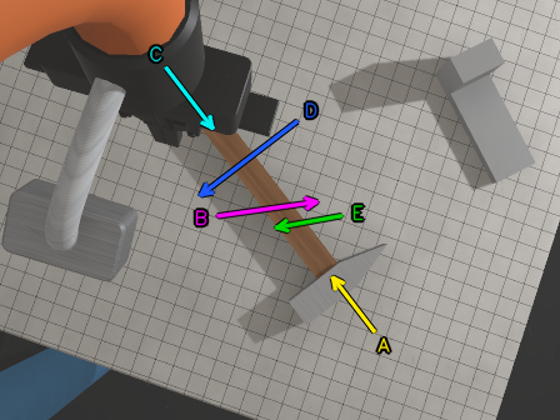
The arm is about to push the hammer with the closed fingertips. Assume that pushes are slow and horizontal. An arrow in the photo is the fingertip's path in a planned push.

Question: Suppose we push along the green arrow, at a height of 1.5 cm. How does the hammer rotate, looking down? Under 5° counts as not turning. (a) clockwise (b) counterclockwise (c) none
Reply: b
